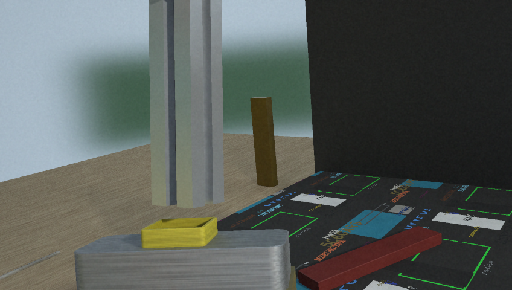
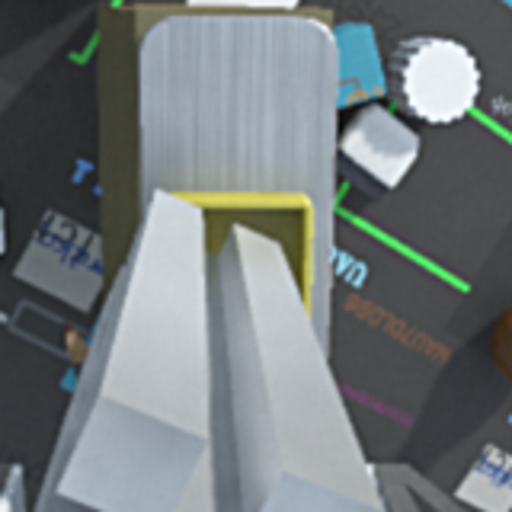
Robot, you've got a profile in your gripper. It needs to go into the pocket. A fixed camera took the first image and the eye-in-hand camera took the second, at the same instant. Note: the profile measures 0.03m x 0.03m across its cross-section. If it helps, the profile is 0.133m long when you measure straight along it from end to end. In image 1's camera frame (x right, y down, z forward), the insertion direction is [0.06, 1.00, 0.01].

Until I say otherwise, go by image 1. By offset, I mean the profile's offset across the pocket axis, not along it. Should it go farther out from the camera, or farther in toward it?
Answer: Farther in toward the camera, 10 mm.
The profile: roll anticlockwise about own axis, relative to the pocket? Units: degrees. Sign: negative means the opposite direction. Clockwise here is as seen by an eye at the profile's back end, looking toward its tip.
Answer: -24
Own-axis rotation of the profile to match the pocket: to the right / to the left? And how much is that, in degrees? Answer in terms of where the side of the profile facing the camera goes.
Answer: right, 24°
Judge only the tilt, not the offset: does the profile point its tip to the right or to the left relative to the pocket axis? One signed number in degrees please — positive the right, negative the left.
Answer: -3
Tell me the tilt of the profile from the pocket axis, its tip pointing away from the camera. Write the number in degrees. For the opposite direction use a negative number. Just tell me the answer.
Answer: 0
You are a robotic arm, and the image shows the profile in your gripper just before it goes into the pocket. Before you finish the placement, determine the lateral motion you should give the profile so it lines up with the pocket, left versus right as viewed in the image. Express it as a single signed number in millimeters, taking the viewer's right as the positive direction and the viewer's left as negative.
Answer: -5 mm
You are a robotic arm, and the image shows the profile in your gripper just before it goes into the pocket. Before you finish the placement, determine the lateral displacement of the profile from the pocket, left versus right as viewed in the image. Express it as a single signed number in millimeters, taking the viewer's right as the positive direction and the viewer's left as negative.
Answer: +5 mm
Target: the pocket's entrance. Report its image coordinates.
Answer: [180, 222]
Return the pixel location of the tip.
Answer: [188, 203]
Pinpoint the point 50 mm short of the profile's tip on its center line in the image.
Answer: [187, 118]
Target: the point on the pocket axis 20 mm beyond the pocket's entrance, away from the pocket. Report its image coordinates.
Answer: [178, 187]
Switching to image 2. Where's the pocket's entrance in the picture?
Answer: [237, 274]
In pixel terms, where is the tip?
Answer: [190, 276]
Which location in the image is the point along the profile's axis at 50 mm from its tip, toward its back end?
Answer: [188, 339]
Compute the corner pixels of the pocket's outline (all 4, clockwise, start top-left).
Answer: [169, 208], [306, 208], [302, 338], [170, 338]
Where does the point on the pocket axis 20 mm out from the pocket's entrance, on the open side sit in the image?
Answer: [241, 299]
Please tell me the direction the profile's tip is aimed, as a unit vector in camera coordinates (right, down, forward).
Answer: [0.01, -0.27, 0.96]
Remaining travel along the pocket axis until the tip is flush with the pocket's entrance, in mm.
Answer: 9 mm
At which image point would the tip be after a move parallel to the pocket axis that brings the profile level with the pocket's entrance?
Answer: [190, 265]
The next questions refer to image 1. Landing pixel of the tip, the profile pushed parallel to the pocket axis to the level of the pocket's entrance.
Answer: [189, 219]
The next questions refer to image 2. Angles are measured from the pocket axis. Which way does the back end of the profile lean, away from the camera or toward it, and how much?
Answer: Toward the camera, 3 degrees.
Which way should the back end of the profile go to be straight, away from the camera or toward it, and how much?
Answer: Away from the camera, 3 degrees.
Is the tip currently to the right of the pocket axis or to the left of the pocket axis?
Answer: left
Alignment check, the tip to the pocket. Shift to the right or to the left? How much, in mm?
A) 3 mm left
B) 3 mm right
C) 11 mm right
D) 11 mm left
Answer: C
